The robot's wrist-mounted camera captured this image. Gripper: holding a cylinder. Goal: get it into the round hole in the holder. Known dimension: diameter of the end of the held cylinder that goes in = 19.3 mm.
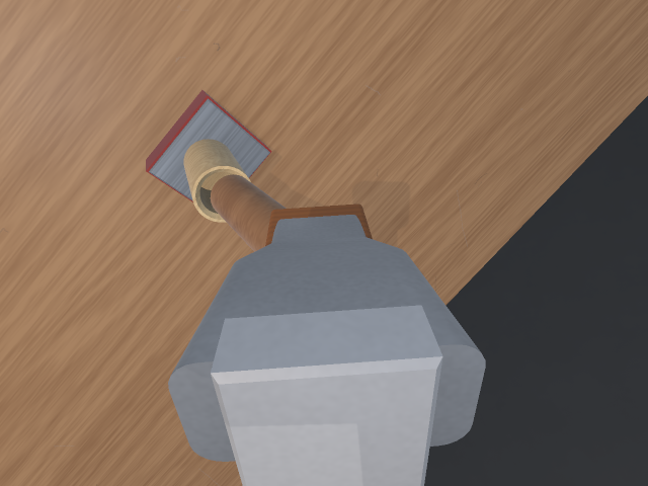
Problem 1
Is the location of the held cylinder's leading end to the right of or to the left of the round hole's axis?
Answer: Right
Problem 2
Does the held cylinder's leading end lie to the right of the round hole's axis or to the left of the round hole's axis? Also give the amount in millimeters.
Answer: 3.1 mm right
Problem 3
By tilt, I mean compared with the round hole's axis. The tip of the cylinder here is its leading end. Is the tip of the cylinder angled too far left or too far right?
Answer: Too far left
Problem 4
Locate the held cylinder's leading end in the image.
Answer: (232, 195)
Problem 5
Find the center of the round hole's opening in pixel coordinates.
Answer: (223, 195)
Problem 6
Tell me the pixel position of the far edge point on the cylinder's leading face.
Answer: (240, 213)
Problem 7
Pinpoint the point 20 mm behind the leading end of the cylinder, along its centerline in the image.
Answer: (249, 211)
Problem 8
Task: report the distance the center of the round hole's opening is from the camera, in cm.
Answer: 17.7 cm
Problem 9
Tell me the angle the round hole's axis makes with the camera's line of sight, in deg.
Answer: 22
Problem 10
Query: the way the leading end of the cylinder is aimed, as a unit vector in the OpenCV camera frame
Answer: [-0.53, -0.39, 0.75]
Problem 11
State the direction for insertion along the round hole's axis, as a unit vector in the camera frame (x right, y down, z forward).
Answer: [-0.37, -0.44, 0.81]
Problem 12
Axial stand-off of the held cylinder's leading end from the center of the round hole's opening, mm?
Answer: 3.1 mm
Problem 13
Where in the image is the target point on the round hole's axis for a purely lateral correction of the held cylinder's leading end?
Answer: (225, 197)
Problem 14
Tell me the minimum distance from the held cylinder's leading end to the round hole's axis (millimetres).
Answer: 3.2
